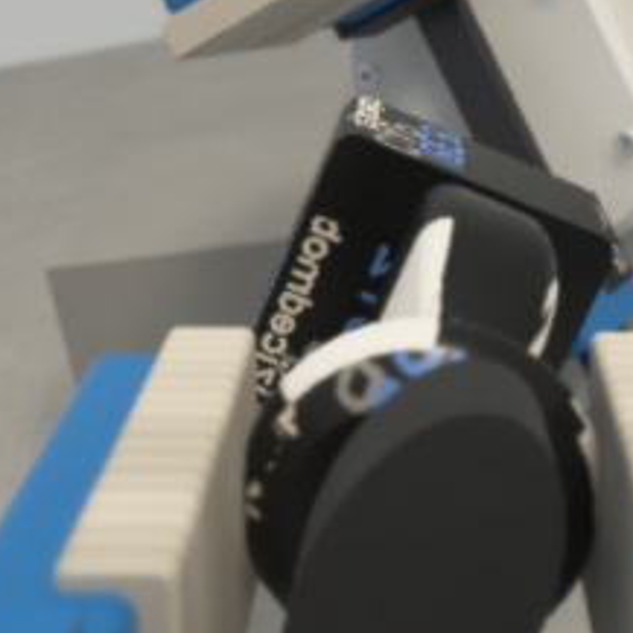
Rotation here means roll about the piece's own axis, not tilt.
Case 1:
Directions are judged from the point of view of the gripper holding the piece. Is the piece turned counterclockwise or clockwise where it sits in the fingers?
clockwise
